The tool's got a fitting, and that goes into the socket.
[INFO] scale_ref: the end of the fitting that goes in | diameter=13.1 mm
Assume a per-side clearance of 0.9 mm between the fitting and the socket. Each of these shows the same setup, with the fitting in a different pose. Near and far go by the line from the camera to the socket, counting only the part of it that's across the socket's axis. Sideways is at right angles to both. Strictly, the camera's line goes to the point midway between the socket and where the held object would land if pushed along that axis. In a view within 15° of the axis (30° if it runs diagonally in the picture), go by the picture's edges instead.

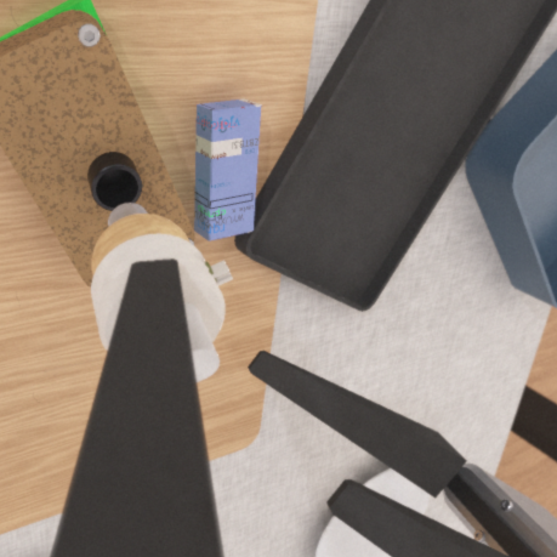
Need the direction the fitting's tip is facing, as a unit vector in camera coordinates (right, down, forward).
[-0.22, -0.52, 0.82]

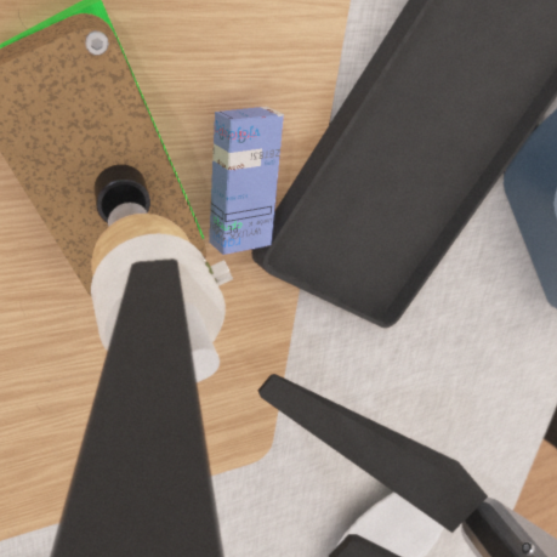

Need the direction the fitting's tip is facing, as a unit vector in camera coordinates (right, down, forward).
[-0.22, -0.52, 0.82]

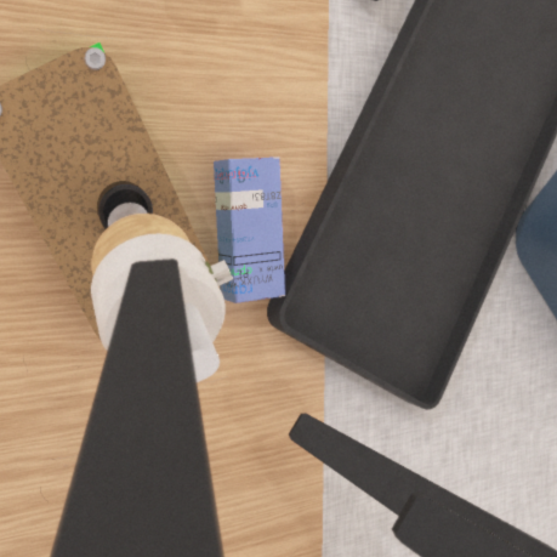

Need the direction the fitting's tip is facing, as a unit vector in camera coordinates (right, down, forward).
[-0.22, -0.52, 0.82]

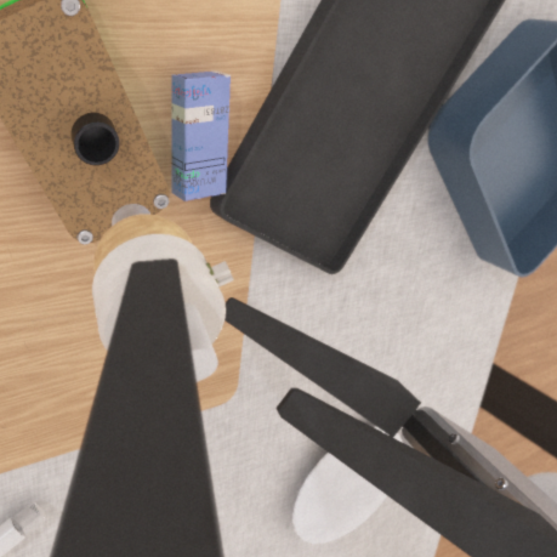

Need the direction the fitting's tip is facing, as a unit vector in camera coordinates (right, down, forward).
[-0.20, -0.52, 0.83]

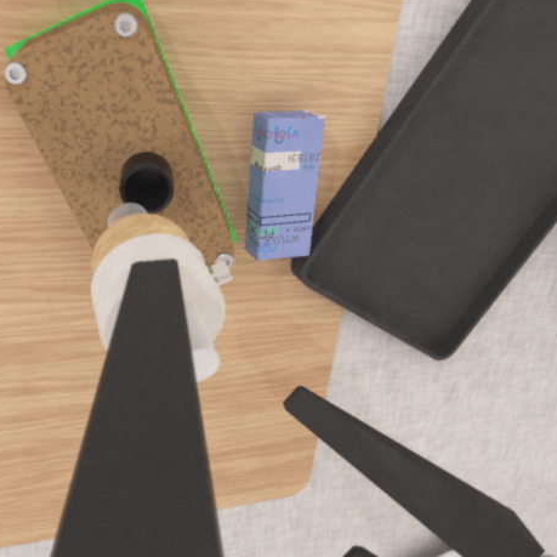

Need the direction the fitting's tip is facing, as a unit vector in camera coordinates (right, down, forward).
[-0.22, -0.52, 0.82]

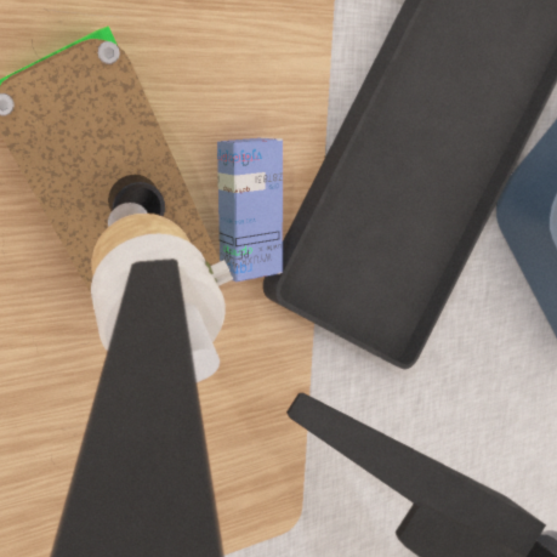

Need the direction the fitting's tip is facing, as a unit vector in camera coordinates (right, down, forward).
[-0.22, -0.52, 0.82]

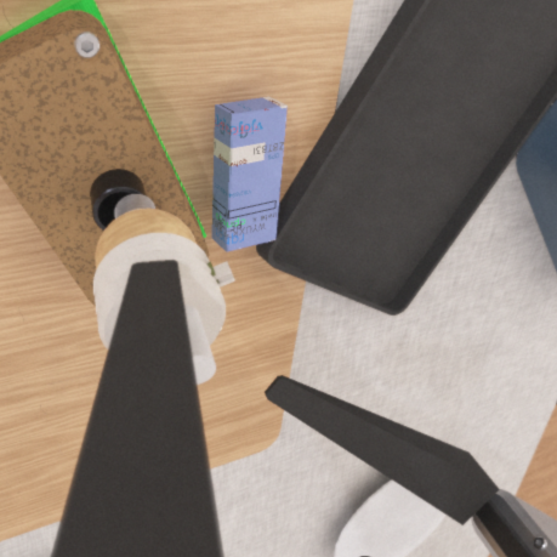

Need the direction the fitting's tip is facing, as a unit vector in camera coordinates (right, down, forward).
[-0.18, -0.58, 0.79]
